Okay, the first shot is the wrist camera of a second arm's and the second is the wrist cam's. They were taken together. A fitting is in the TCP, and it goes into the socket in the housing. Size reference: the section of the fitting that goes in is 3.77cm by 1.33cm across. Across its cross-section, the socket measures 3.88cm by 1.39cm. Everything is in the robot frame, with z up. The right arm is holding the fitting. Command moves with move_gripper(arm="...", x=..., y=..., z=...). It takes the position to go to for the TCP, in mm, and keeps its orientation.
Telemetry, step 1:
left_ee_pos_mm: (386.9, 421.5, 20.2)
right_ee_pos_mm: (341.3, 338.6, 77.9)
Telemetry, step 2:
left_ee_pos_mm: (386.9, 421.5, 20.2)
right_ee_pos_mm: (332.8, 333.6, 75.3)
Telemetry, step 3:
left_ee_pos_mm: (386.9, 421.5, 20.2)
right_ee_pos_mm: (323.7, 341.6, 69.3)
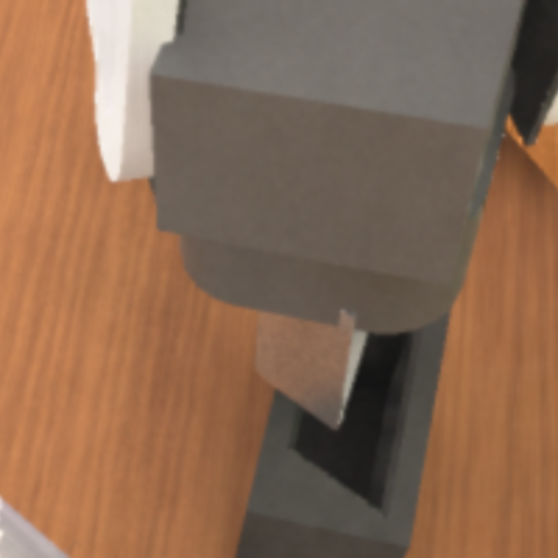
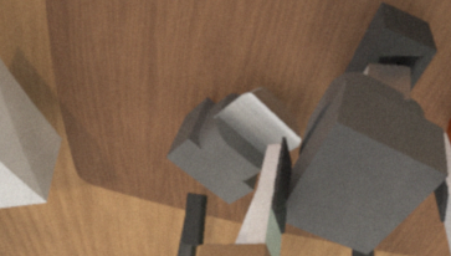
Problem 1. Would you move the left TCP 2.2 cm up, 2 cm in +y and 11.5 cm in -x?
move_gripper(arm="left", x=271.9, y=441.5, z=42.2)

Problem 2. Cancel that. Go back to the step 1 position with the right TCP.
move_gripper(arm="right", x=341.3, y=338.6, z=77.9)

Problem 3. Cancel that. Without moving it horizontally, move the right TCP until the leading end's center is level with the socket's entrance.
move_gripper(arm="right", x=323.7, y=341.6, z=59.6)
